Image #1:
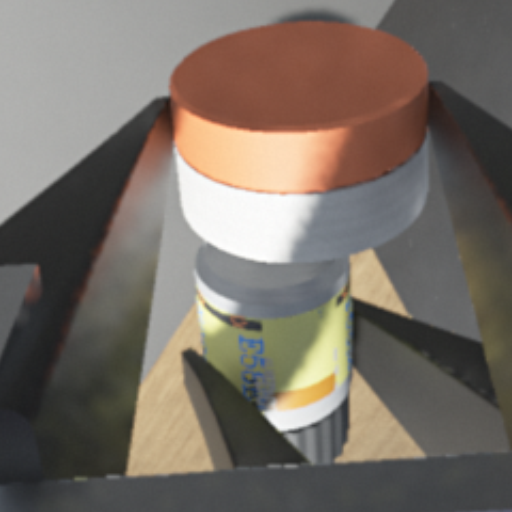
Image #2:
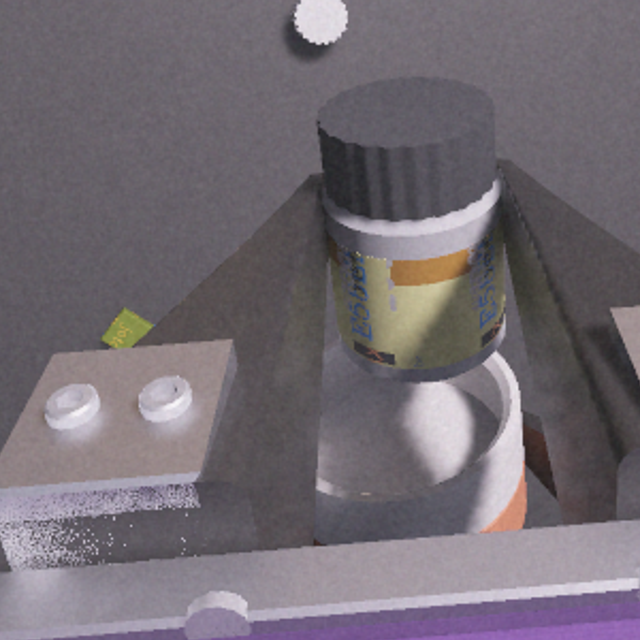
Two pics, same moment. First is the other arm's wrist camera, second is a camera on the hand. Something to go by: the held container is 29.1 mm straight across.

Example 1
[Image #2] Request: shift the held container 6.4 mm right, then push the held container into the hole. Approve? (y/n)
No. That move goes the wrong way. Shift the held container 6.4 mm left. Then slide it straight in.
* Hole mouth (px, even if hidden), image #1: [304, 186]
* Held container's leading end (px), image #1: [272, 246]
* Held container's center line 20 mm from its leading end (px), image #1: [277, 334]
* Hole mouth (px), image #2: [394, 401]
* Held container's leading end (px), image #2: [422, 334]
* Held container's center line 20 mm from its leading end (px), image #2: [415, 236]
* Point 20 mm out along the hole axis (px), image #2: [382, 307]
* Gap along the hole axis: 11.9 mm
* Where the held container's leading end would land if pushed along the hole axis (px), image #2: [428, 388]
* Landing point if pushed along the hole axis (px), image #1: [268, 191]
